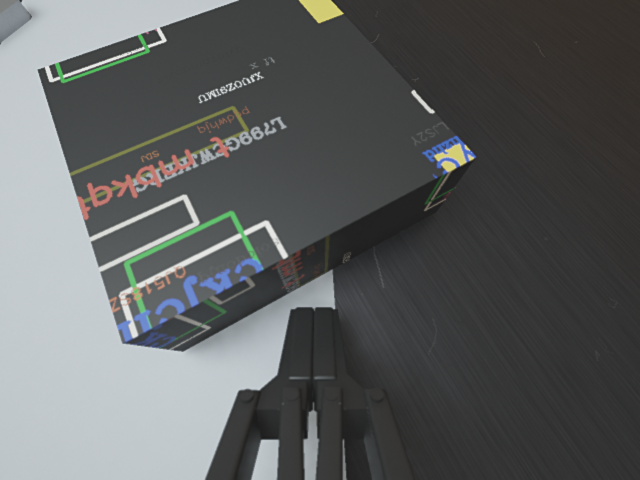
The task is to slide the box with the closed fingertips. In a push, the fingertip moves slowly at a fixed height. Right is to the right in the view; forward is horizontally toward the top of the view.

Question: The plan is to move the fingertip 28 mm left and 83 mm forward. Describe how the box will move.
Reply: It slides along with almost no turn.

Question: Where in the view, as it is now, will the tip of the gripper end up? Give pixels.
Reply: (266, 177)

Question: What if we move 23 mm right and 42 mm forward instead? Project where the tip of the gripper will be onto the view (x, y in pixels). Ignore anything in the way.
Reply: (357, 242)
